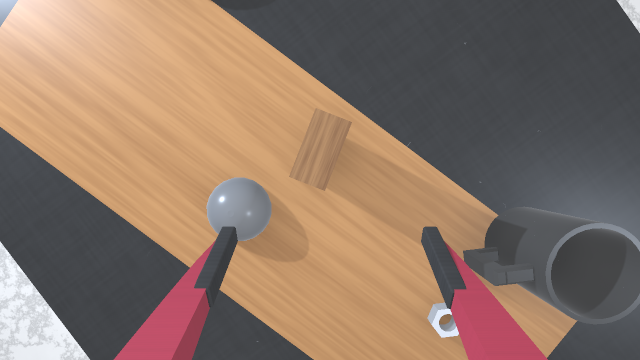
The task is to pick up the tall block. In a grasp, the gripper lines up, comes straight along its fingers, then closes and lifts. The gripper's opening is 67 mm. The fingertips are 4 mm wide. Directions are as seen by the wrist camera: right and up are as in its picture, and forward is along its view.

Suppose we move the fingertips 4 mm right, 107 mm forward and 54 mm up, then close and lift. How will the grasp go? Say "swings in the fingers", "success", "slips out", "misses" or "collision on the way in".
success
